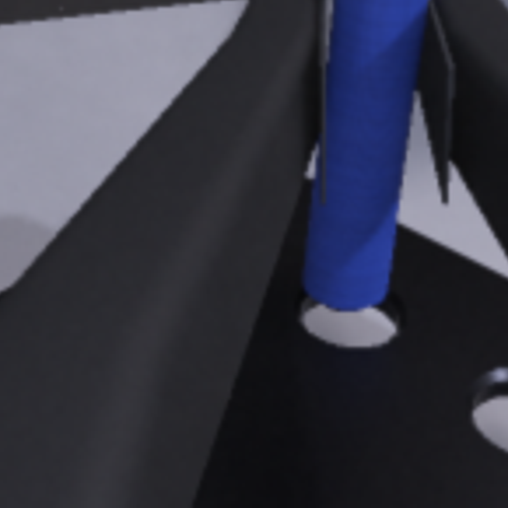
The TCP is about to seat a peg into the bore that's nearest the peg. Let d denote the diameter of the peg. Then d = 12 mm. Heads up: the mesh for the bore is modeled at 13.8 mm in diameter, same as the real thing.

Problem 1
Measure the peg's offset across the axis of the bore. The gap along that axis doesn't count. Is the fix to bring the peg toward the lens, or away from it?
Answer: Toward the lens, 3.0 mm.
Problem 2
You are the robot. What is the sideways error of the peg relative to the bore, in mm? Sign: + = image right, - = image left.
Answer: -1.3 mm
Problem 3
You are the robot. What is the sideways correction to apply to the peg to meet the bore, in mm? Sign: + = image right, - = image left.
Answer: +1.3 mm
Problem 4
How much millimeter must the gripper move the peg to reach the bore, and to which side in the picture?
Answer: 1.3 mm to the right
